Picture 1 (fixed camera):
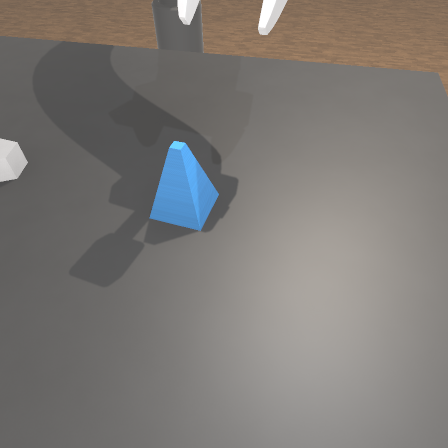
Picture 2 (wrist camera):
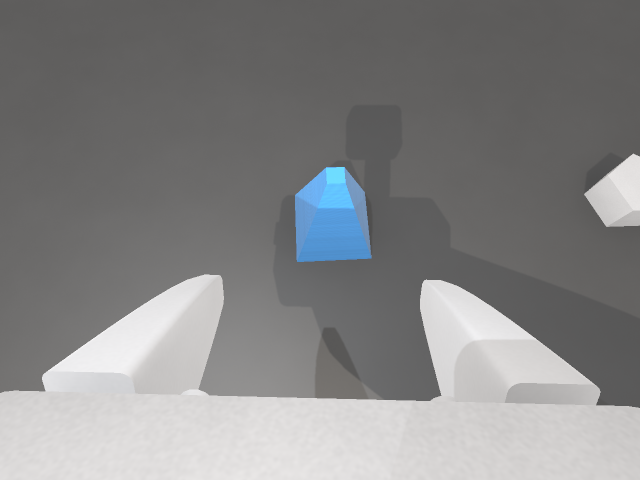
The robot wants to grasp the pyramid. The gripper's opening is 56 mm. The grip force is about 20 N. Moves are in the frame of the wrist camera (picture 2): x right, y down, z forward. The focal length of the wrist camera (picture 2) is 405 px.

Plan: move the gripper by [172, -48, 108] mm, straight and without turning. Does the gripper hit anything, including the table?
No
